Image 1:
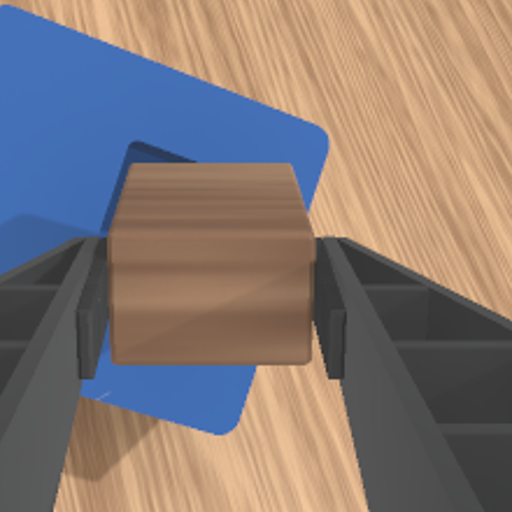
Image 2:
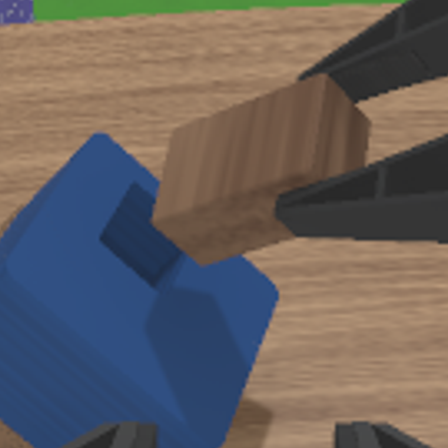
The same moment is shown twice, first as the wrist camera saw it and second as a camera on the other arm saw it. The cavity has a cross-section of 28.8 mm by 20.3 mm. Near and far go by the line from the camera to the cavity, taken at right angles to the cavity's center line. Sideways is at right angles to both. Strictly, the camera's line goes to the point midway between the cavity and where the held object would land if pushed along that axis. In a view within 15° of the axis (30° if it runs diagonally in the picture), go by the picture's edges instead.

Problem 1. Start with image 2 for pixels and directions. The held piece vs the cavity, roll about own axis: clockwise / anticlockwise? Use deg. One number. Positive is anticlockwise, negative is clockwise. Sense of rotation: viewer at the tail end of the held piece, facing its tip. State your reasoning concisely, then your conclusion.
Across its tip, its midline runs from (161, 176) to (208, 218)
Matched to the cavity, that would run from (165, 167) to (205, 228)
So it's rolled about 21° anticlockwise
So: +21

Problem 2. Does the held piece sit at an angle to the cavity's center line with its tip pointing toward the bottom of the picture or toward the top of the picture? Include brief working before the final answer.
Tip at (185, 197)
30 mm back along its center line: (293, 161)
If it were straight, that would be at (273, 115)
The difference has a component of 47.0 px toward the bottom of the picture
At about 4.68 px/mm, that's 47.0 / 4.68 = 10.0 mm
Its tail end leans asin(10.0 / 30) = 19° that way, so its tip points toward the top of the picture
So: Up
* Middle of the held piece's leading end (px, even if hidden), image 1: (211, 215)
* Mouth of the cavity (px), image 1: (187, 217)
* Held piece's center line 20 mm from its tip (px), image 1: (211, 250)
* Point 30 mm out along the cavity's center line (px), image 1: (237, 224)
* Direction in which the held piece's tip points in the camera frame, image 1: [0.00, -0.30, 0.95]
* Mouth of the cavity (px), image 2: (149, 237)
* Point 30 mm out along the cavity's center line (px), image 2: (233, 158)
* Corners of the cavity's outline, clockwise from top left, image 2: (133, 179), (197, 235), (165, 299), (97, 239)
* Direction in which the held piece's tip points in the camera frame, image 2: [-0.79, 0.16, 0.59]
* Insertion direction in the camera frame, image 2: [-0.65, 0.50, 0.58]
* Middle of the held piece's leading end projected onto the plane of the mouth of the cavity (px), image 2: (146, 235)
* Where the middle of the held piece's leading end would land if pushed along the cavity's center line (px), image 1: (188, 213)
